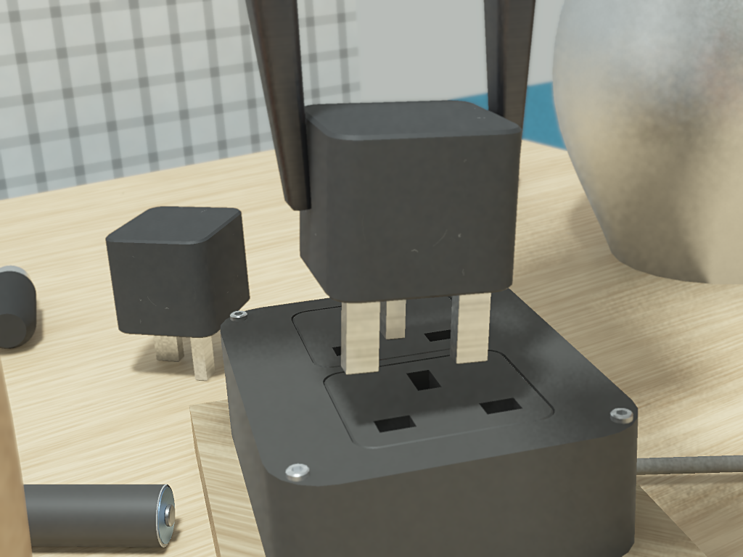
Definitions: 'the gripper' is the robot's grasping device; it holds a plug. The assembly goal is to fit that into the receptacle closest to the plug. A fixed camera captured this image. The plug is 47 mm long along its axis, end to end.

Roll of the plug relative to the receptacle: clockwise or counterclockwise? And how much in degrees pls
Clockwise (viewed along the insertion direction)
counterclockwise, 1°
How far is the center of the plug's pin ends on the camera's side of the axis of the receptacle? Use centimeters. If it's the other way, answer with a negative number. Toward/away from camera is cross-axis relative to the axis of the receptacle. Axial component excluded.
0.19
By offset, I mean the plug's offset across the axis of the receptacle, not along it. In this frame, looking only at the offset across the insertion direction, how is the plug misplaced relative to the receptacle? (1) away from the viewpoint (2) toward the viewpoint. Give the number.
2
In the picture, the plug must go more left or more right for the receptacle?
More right
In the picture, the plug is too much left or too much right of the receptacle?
Too much left
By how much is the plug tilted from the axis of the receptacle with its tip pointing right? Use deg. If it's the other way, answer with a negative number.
-4
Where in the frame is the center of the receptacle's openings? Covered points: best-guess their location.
(434, 394)
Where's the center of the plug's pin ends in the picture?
(400, 347)
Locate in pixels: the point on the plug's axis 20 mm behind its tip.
(402, 252)
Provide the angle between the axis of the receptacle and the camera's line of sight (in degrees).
64°
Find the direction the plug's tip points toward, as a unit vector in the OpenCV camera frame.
[-0.02, 0.95, 0.32]
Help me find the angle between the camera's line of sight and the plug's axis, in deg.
67°
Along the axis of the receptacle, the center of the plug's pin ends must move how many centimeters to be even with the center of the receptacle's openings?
1.19 cm
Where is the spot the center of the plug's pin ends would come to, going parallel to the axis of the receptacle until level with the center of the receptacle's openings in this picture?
(403, 400)
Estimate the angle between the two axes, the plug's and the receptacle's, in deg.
4°
